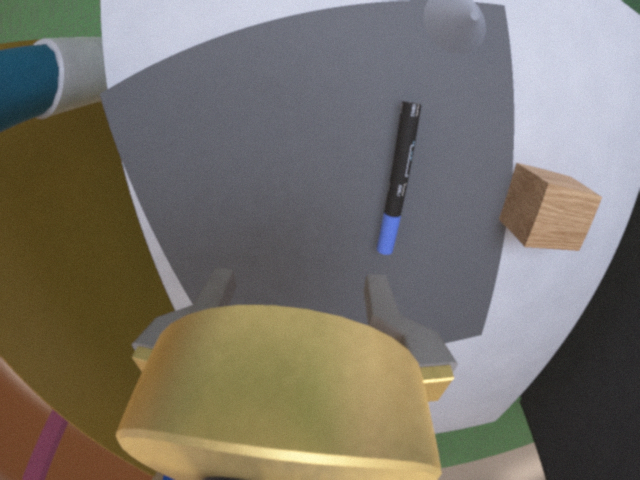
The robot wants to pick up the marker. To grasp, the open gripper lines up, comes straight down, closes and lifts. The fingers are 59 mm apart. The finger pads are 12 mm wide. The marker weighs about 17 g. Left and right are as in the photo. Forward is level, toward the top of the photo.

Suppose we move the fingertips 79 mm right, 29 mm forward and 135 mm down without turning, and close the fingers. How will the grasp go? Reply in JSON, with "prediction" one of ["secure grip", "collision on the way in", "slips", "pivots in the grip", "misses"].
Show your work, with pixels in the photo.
Open fingertips: (373, 145) and (439, 152)
Their height above the table: 7 mm
Way in: clear.
The fingers overlap it by 9 mm from their tips.
Width at the pads: 15 mm
Once gripped, the pads press on it head-on.
Weight: about 17 g
Center of mass: (398, 183), 31 mm horizontally from the middle of where it's gripped
The pads can hold that.
Answer: {"prediction": "secure grip"}

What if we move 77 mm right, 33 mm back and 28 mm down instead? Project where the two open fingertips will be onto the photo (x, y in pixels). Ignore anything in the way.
(384, 294) and (471, 293)

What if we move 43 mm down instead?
(254, 231) and (356, 234)
